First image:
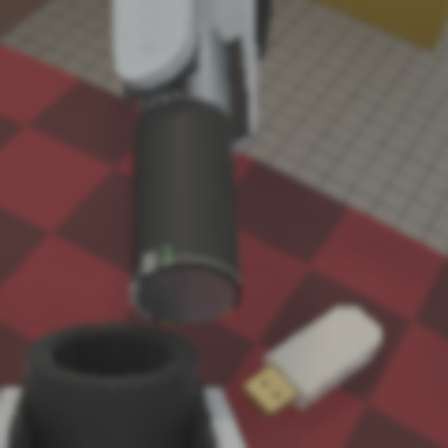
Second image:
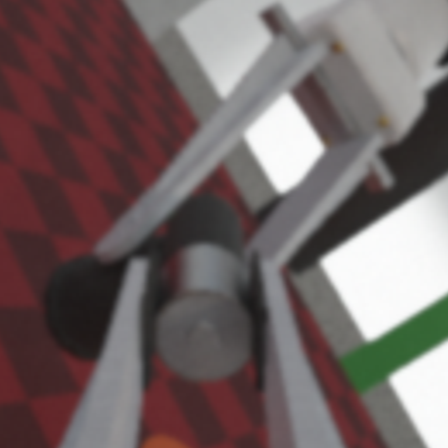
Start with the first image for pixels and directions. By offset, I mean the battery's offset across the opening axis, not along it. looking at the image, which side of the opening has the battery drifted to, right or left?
right
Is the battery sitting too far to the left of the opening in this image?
No
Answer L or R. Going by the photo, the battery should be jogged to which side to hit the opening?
L
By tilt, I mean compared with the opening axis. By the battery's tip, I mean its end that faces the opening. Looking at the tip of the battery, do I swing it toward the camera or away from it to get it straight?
Away
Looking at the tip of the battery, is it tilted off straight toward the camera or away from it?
Toward
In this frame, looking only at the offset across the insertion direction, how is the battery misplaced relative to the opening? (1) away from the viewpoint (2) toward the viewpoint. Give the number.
2
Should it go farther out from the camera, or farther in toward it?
Farther out from the camera, 3 mm.
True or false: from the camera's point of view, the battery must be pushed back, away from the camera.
True
